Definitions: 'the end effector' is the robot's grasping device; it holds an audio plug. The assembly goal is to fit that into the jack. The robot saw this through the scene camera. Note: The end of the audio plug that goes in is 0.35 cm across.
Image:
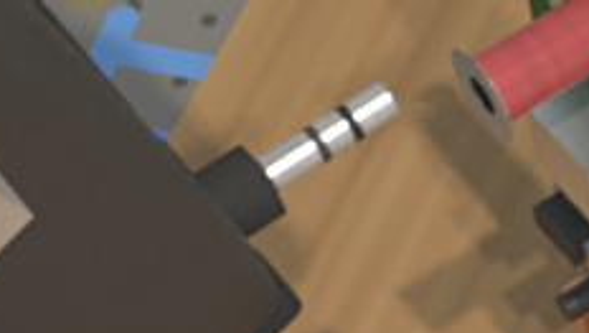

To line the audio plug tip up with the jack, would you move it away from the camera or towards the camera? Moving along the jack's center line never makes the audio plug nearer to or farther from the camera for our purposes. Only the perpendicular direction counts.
Away
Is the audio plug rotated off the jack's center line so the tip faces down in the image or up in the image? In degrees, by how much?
1.8° up
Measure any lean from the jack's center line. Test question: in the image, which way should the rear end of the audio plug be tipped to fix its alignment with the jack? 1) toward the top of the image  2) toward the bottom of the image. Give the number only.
1
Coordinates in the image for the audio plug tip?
(392, 96)
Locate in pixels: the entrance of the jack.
(482, 95)
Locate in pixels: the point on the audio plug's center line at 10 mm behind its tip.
(299, 155)
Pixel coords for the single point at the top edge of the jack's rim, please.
(470, 76)
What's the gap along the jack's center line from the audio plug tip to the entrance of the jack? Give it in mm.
8.5 mm
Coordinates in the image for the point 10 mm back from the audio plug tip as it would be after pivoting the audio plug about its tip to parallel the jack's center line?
(298, 151)
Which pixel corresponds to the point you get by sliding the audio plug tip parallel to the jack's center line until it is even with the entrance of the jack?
(470, 50)
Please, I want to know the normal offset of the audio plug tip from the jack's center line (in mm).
6.1
